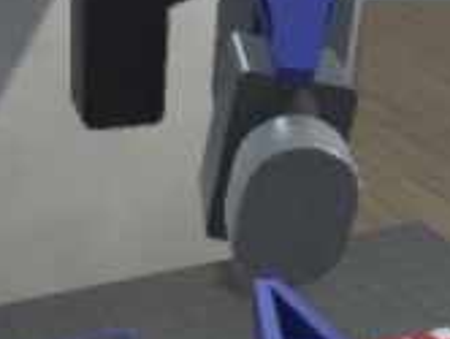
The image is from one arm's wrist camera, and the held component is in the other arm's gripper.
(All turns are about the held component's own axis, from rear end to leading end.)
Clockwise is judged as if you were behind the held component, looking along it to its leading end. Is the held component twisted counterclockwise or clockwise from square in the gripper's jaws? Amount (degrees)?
Counterclockwise, 7 deg
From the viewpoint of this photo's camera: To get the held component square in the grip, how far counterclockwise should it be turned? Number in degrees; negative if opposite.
7
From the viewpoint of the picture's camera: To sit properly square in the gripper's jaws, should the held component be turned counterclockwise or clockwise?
Counterclockwise
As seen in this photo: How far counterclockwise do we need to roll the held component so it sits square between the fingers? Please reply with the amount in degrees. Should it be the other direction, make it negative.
7
